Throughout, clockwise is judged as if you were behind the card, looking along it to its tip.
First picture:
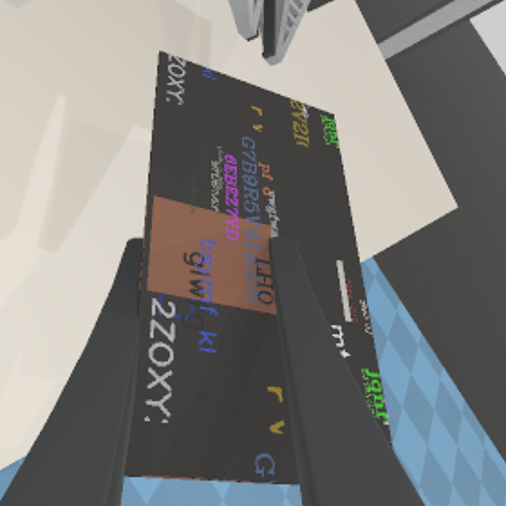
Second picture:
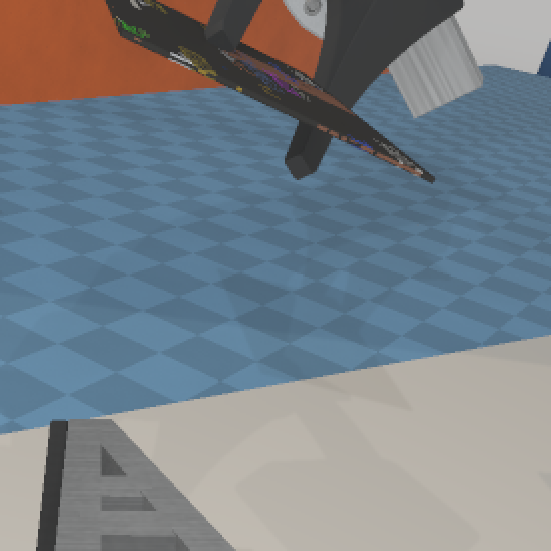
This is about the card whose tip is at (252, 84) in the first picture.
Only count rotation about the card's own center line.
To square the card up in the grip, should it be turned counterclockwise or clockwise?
counterclockwise
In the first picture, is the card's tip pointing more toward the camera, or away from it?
away
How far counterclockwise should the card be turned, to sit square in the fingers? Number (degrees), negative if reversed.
29
